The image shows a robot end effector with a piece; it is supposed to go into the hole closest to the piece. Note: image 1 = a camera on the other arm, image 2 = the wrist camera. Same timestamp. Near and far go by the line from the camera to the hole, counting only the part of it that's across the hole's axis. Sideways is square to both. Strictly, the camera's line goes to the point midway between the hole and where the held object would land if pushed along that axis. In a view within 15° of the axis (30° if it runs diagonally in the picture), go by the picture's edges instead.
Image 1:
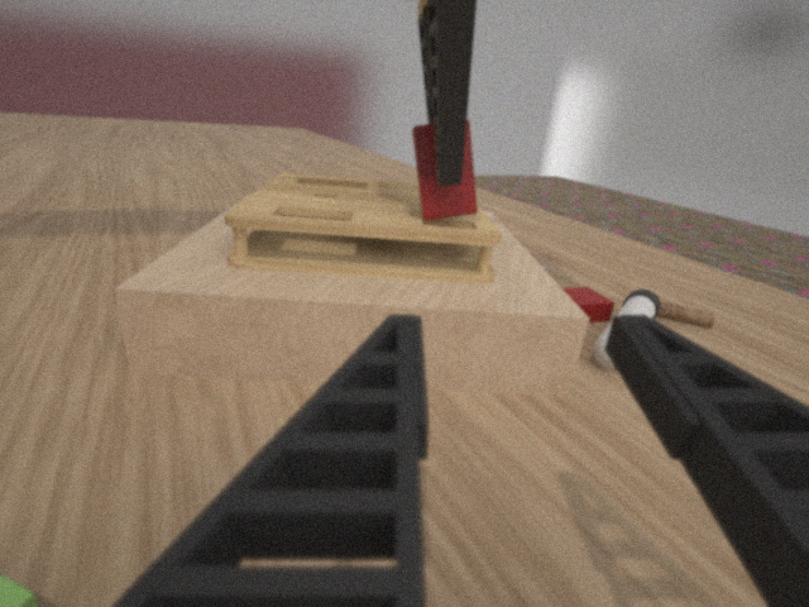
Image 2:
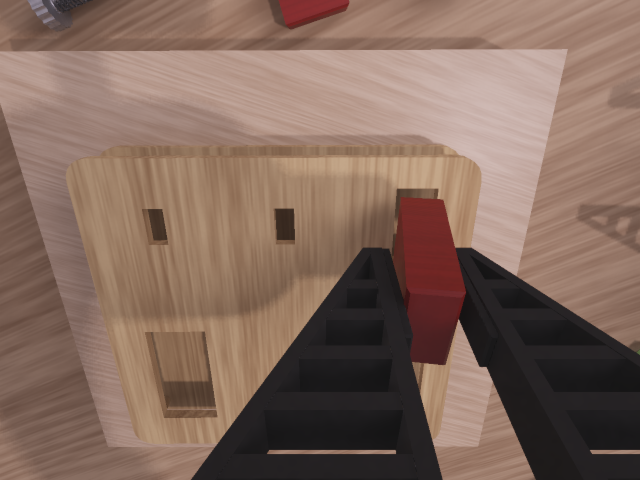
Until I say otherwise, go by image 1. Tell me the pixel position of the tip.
(449, 216)

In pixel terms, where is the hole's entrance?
(448, 223)

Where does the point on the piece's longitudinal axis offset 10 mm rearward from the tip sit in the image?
(446, 192)

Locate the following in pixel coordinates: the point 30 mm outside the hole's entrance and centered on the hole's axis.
(458, 148)

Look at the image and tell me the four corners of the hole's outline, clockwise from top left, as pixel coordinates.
(421, 218), (473, 221), (478, 228), (423, 224)

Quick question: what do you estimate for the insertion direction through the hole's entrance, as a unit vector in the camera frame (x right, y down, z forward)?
[-0.08, 0.92, 0.39]

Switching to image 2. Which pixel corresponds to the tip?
(416, 230)

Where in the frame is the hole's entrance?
(413, 226)

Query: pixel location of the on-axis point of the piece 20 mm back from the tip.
(421, 277)

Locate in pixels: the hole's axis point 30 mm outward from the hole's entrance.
(445, 277)

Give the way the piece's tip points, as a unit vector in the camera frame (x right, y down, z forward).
[0.14, -0.57, 0.81]

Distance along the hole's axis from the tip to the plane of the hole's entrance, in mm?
3.0 mm

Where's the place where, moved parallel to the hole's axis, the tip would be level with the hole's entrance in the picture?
(413, 226)

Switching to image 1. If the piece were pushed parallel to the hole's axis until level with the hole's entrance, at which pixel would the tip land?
(448, 223)

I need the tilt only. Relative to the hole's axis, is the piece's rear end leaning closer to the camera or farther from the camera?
Farther

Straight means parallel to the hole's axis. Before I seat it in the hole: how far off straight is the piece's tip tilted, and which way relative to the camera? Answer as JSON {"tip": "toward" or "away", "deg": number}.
{"tip": "toward", "deg": 6}

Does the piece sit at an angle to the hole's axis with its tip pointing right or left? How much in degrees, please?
13° right

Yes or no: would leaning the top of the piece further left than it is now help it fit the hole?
no

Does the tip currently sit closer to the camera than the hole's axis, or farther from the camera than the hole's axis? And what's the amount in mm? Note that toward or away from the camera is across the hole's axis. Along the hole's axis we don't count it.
0.0 mm

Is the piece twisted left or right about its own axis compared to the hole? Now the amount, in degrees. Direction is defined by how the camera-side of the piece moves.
0°
